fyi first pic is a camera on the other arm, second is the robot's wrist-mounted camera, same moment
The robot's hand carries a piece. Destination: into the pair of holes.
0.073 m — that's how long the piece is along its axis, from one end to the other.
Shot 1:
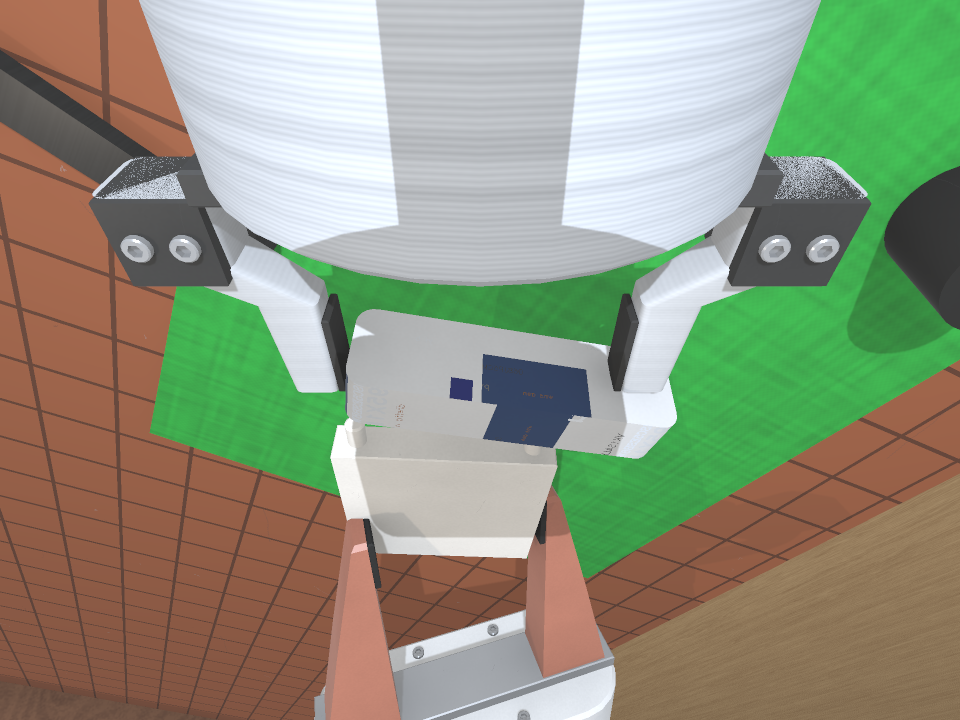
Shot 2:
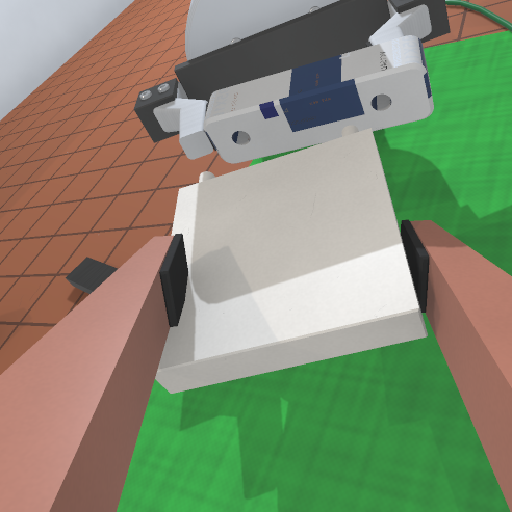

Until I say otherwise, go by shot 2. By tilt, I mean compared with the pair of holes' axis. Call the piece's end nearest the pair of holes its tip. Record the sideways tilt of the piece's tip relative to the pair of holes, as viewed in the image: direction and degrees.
Left, 6°
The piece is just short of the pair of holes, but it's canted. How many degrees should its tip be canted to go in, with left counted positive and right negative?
-6°
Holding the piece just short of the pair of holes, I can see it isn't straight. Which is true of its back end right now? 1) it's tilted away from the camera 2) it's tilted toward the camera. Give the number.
2
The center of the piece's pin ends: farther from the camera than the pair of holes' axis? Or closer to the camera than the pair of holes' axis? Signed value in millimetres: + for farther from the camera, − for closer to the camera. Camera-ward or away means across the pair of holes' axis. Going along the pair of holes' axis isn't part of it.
4.2
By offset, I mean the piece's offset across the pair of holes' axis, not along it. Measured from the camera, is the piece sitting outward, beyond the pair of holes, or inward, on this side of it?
Outward
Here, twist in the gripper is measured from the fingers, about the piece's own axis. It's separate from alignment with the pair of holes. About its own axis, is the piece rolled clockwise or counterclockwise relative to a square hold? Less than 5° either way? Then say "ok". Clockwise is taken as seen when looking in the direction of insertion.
Counterclockwise
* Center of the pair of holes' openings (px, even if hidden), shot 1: (494, 406)
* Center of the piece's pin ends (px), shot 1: (446, 426)
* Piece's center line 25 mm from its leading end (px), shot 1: (444, 475)
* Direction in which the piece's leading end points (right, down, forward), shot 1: [0.07, -0.66, -0.75]
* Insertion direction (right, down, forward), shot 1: [0.20, -0.60, -0.78]
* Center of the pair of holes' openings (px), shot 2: (307, 121)
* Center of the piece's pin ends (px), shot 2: (276, 154)
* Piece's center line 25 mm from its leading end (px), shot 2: (278, 207)
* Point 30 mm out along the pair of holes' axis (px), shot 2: (302, 188)
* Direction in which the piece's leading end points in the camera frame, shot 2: [-0.03, -0.70, 0.72]
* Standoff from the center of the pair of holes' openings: 12.6 mm
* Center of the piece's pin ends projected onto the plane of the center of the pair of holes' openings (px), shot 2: (279, 128)
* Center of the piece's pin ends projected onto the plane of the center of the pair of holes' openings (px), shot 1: (454, 400)
